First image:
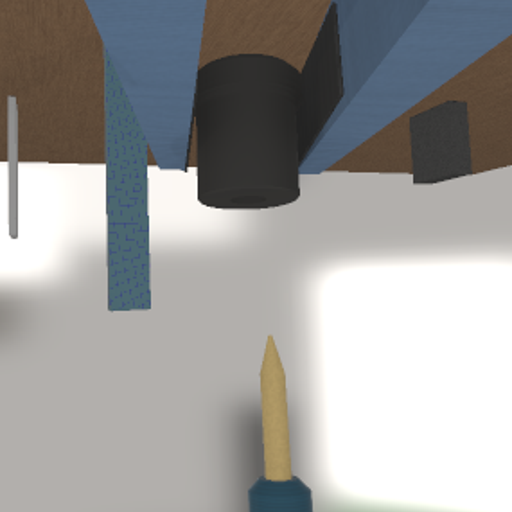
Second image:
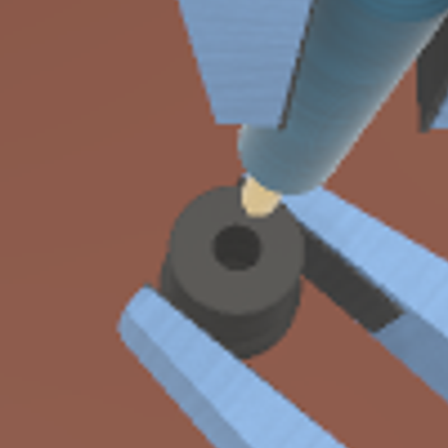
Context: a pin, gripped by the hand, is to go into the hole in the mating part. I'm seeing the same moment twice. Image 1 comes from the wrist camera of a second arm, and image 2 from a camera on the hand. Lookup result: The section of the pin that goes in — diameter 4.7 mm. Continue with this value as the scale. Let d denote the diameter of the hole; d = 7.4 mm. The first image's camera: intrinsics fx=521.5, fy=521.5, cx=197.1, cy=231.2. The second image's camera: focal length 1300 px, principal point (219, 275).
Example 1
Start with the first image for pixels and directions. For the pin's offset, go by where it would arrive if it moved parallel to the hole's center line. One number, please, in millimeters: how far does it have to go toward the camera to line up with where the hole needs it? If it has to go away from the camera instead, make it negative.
-2 mm
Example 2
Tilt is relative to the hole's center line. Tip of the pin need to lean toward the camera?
Yes
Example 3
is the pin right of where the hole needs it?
yes
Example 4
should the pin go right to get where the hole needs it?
no
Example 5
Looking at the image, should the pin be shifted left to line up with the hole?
Yes
